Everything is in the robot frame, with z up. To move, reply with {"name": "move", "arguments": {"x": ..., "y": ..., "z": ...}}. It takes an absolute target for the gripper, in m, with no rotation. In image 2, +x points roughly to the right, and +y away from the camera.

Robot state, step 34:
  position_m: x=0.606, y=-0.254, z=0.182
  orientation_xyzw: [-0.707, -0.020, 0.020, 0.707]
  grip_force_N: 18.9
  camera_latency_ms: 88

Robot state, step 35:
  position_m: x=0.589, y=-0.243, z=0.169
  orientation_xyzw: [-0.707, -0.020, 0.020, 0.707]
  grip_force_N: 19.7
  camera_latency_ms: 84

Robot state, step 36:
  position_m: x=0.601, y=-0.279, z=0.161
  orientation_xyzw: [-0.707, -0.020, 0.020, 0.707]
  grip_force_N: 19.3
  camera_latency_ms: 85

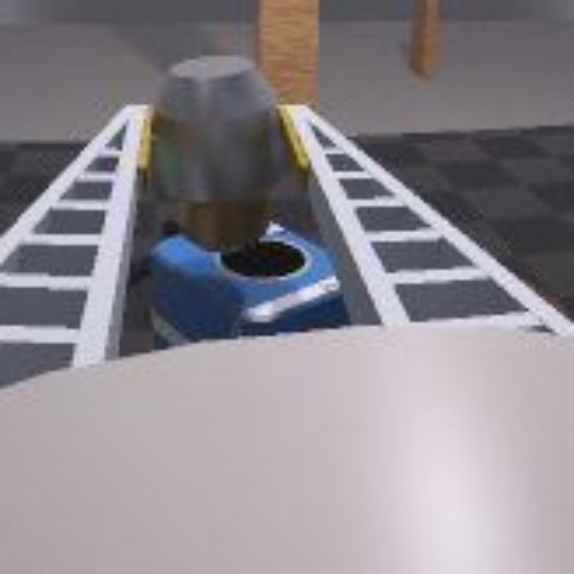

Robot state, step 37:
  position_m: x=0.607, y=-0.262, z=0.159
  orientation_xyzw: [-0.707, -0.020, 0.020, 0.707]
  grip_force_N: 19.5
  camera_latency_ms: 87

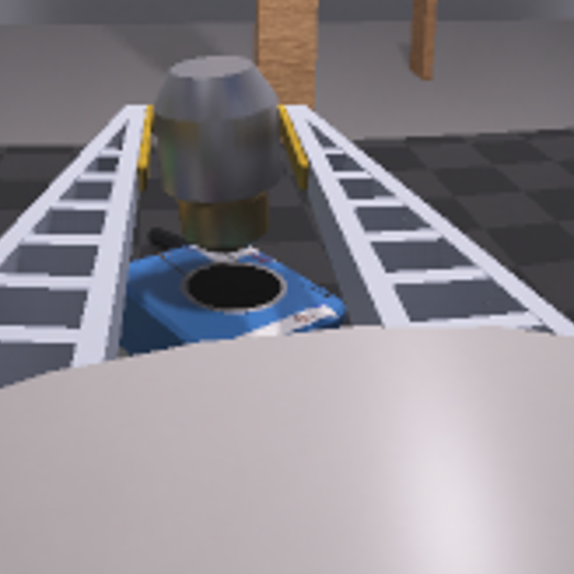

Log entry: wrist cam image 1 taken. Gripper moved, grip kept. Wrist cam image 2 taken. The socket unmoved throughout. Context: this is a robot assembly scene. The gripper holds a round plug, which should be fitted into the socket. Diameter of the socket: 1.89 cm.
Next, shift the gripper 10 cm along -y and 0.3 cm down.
{"name": "move", "arguments": {"x": 0.607, "y": -0.362, "z": 0.156}}
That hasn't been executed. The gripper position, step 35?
x=0.589, y=-0.243, z=0.169
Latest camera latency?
87 ms
